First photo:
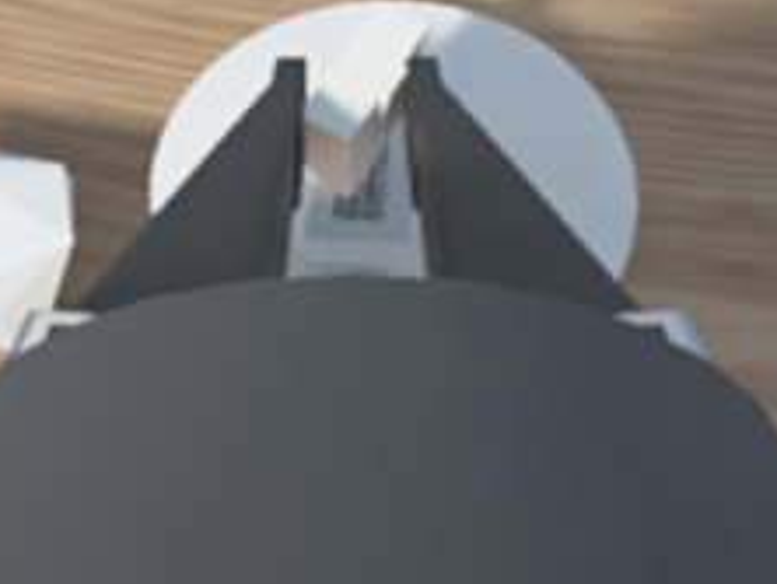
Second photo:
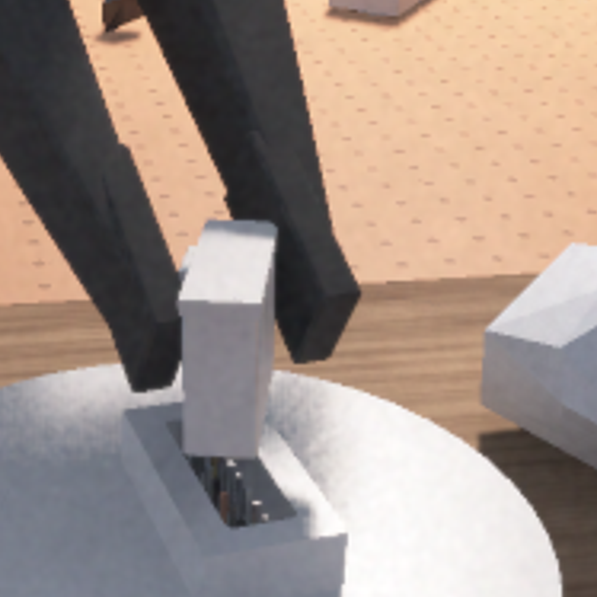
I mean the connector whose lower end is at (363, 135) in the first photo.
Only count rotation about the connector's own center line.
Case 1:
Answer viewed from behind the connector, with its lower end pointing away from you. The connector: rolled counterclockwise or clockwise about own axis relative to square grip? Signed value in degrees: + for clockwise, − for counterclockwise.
30
